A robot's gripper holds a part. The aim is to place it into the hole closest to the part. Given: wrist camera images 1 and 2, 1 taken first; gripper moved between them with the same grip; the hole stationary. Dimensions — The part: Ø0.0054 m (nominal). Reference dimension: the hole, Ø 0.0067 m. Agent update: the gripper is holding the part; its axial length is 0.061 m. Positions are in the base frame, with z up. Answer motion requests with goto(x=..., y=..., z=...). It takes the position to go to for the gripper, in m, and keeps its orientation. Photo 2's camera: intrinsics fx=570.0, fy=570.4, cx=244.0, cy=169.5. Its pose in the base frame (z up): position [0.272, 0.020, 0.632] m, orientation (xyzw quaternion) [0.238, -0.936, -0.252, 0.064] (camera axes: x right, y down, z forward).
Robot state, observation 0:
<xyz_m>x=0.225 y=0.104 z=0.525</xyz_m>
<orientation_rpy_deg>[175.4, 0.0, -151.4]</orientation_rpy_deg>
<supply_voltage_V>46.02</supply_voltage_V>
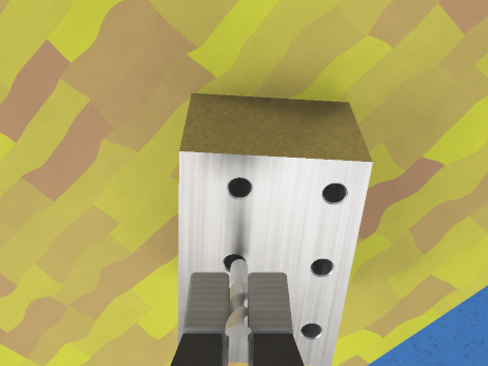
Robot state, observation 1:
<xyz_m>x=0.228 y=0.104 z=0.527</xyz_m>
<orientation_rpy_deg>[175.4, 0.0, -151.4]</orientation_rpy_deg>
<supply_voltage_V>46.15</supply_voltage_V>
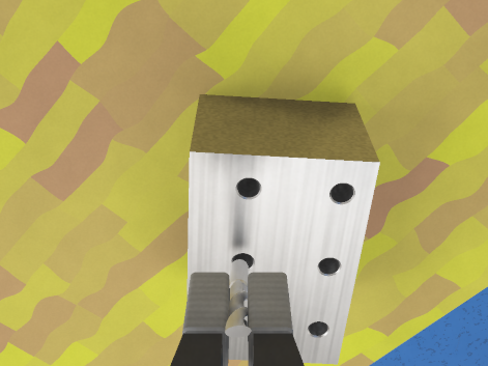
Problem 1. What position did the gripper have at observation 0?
x=0.225 y=0.104 z=0.525

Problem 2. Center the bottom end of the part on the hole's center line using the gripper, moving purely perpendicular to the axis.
goto(x=0.226, y=0.106, z=0.527)
